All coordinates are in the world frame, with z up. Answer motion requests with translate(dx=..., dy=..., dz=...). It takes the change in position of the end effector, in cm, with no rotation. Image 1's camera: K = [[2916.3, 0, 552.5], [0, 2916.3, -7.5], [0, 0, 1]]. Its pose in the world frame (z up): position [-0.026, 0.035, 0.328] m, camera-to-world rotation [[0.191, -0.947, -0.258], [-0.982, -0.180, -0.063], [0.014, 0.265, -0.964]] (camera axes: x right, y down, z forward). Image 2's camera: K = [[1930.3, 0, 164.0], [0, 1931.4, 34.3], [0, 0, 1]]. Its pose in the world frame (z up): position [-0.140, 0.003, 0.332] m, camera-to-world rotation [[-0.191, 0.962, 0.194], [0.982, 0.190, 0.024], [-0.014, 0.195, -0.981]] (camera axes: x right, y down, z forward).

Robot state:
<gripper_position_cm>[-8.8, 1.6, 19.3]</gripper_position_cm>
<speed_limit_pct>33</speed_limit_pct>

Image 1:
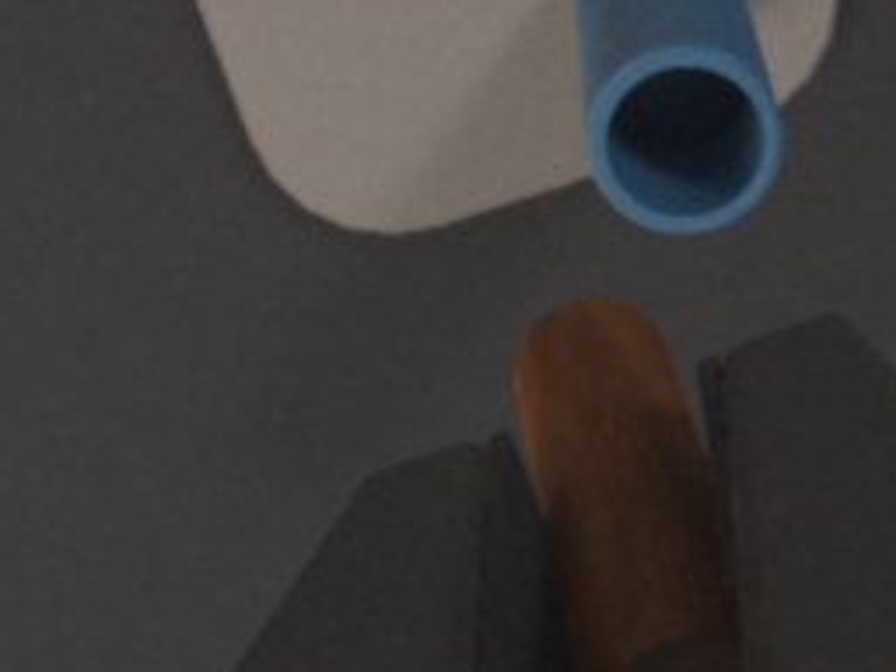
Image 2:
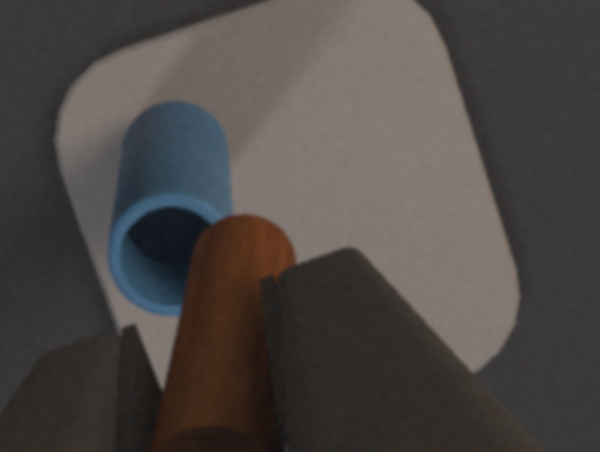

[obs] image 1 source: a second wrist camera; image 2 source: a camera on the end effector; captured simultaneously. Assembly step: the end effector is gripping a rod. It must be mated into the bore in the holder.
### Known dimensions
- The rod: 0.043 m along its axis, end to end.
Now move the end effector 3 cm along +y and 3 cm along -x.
translate(dx=-3.0, dy=3.0, dz=0.0)
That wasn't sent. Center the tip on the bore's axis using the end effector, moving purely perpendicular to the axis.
translate(dx=0.8, dy=-0.5, dz=0.0)
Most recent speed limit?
33%
